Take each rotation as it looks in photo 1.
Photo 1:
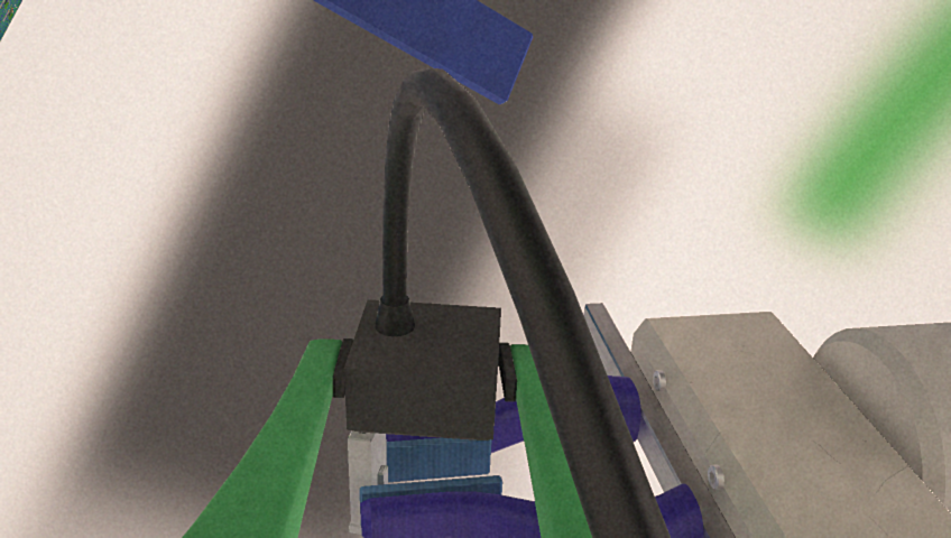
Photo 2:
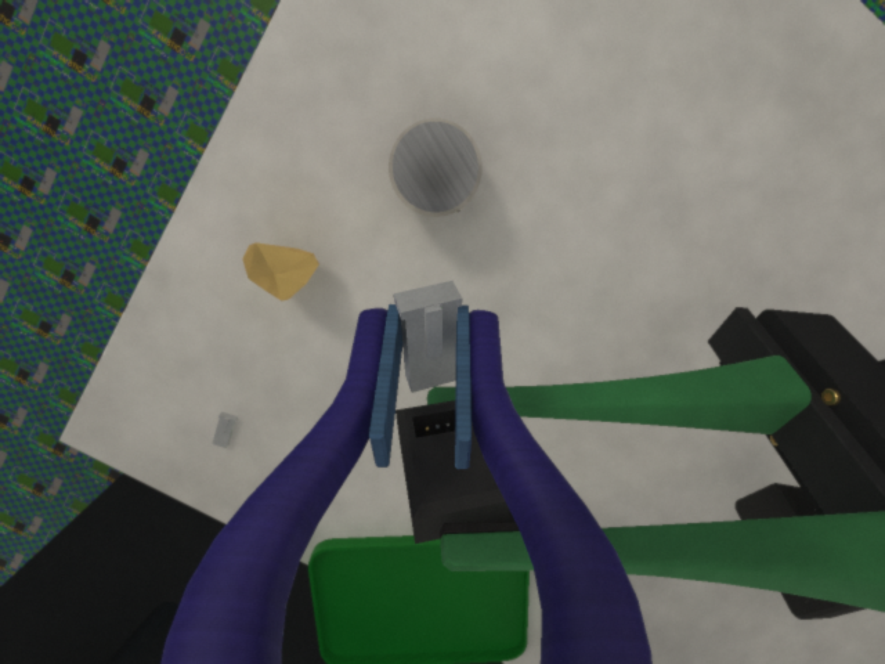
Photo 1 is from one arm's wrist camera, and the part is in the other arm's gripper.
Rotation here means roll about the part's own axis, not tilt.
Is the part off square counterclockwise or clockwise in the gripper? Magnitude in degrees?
20° clockwise

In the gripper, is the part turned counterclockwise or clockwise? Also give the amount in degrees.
20° clockwise

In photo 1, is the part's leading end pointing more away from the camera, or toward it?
Toward

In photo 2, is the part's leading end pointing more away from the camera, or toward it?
Away
